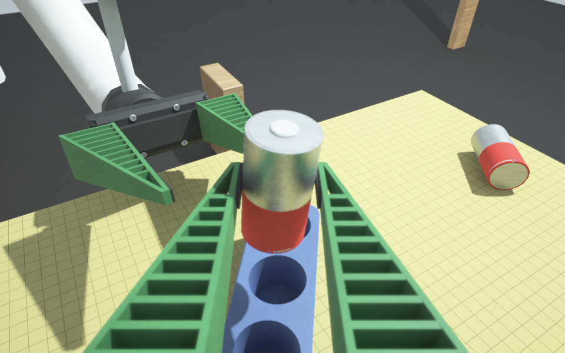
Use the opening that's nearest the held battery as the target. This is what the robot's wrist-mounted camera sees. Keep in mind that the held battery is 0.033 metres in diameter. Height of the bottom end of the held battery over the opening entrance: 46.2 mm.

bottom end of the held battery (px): (272, 228)
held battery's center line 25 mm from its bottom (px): (276, 193)
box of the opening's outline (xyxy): [248, 255, 306, 304]
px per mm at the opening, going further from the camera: 1.4
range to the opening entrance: 23.2 cm
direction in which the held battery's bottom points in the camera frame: [-0.10, 0.76, 0.64]
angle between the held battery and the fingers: 89°
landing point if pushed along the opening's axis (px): (274, 281)
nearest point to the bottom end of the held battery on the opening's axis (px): (276, 225)
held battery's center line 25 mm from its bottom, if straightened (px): (271, 192)
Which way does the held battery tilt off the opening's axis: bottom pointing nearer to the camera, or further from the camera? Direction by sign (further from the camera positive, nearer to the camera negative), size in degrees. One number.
1
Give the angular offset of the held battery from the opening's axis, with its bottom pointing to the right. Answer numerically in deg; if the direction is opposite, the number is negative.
-5
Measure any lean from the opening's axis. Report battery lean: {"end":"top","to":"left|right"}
{"end":"top","to":"right"}
